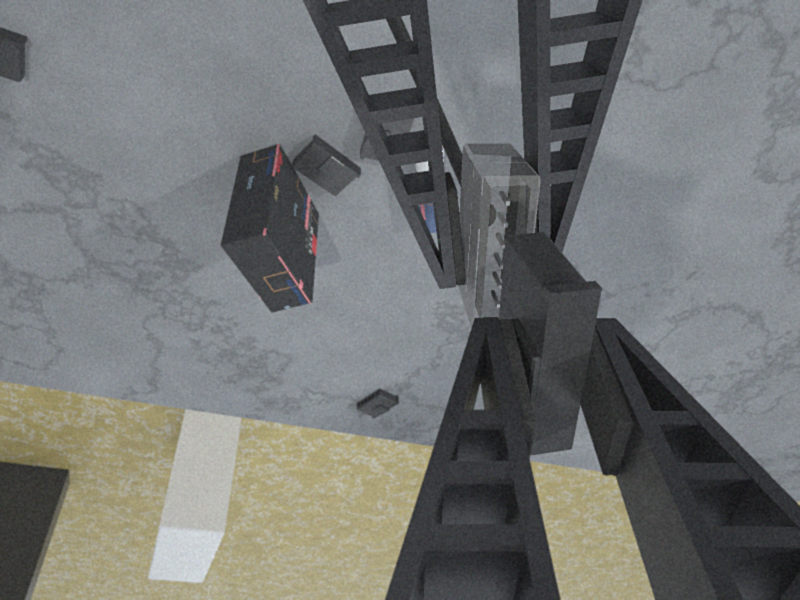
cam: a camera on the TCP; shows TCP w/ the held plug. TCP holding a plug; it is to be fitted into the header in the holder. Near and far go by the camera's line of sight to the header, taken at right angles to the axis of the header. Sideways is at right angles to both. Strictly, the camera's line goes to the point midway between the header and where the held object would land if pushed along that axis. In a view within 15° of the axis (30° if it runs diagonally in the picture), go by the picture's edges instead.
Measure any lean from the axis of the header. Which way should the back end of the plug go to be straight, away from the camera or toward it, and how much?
Toward the camera, 6.6 degrees.

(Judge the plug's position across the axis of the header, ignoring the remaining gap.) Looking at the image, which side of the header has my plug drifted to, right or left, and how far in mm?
Left, 1.5 mm

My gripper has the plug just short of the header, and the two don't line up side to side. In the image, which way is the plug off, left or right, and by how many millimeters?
Left, 1.5 mm

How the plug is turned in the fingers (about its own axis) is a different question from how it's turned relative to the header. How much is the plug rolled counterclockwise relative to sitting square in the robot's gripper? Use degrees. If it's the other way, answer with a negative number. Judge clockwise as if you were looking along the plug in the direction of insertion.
1.1

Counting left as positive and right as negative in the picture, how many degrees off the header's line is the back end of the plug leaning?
-4.1°

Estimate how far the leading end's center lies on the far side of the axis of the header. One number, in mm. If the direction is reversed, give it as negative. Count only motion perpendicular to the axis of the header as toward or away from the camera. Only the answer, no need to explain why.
2.8

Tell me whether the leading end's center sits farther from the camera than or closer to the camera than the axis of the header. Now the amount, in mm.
farther, 2.8 mm
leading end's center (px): [517, 307]
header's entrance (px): [504, 260]
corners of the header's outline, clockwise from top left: [491, 186], [531, 185], [516, 326], [480, 326]
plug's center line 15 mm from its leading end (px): [551, 361]
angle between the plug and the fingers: 10.9°
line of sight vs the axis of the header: 27.4°
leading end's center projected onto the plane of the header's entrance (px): [502, 275]
